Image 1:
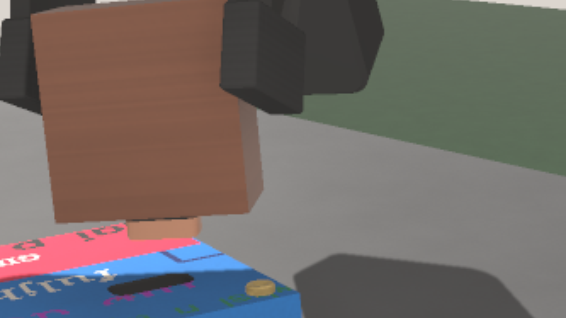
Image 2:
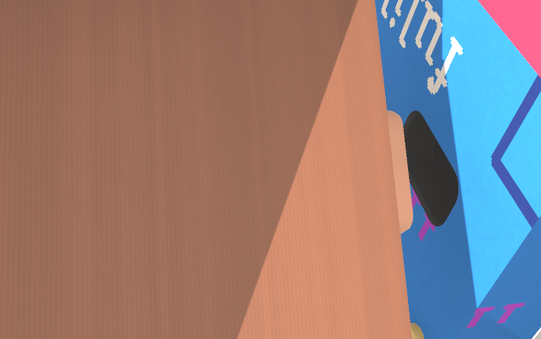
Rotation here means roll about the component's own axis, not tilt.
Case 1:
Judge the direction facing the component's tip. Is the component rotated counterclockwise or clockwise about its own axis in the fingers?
Clockwise

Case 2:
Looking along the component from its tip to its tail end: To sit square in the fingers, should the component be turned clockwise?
No

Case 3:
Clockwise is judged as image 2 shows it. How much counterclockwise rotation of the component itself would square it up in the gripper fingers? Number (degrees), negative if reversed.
-14

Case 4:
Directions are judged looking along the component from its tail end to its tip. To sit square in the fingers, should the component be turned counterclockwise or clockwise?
Clockwise
